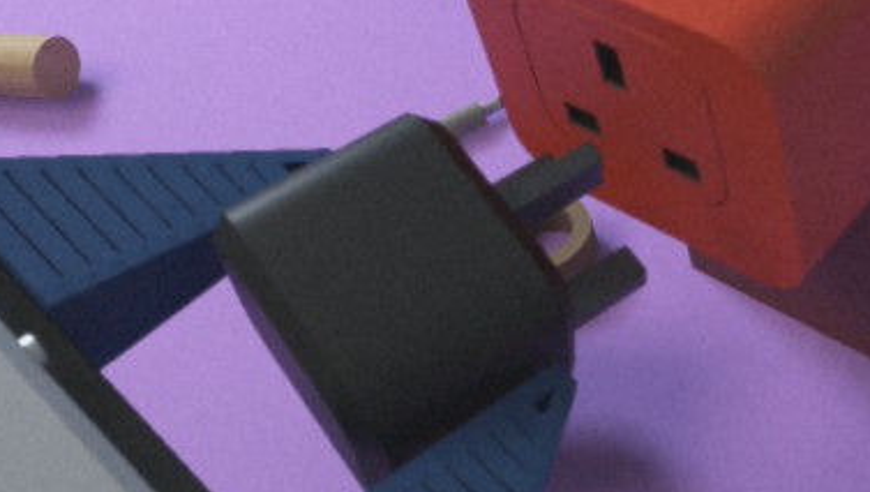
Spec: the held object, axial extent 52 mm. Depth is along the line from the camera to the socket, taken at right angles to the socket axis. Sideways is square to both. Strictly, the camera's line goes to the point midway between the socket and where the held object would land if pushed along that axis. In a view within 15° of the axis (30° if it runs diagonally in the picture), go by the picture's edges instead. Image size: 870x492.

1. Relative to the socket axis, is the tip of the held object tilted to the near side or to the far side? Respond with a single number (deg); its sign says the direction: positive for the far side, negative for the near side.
-8
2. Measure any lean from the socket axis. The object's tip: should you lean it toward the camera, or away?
away
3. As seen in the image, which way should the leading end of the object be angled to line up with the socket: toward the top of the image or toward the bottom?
top
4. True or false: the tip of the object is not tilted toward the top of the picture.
True
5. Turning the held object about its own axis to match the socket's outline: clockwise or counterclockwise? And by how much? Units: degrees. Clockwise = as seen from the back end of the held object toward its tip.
Counterclockwise, 18°
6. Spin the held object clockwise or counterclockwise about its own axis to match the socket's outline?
Counterclockwise
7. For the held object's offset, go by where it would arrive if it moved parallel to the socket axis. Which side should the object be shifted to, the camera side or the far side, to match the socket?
The camera side, 3.8 mm.
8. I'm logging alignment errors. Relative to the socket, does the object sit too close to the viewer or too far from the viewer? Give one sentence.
It sits too far from the viewer.
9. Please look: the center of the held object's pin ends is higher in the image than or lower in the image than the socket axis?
Lower
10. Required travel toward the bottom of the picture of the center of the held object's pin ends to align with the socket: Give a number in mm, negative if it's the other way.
-7.8
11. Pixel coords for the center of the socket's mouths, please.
(619, 100)
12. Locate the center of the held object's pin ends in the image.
(598, 185)
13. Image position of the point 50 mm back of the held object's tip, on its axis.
(306, 364)
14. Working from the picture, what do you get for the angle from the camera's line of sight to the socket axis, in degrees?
62°
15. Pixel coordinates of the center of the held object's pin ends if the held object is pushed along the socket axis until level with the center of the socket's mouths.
(644, 142)
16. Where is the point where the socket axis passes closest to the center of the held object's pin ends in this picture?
(571, 143)
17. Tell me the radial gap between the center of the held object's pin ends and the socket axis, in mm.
8.7 mm
